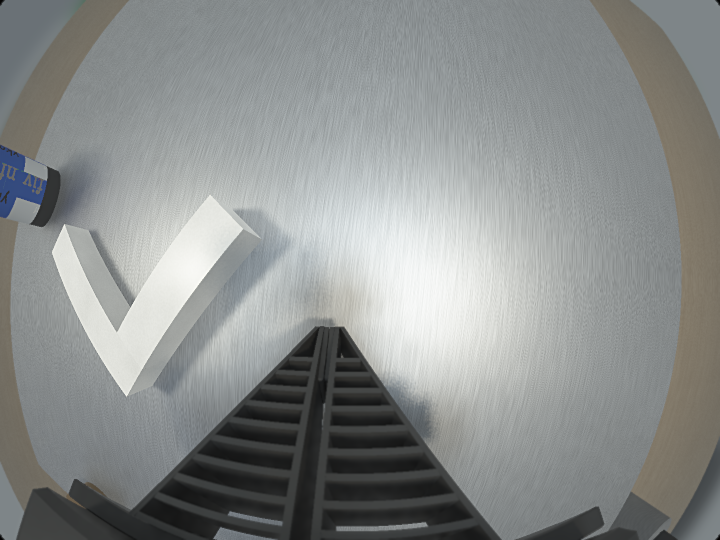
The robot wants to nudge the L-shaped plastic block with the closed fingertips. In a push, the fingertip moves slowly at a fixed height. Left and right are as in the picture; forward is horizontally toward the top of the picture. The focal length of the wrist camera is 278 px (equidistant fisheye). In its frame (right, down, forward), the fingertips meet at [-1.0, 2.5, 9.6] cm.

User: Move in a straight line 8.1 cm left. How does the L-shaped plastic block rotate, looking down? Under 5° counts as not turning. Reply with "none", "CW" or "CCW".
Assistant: none
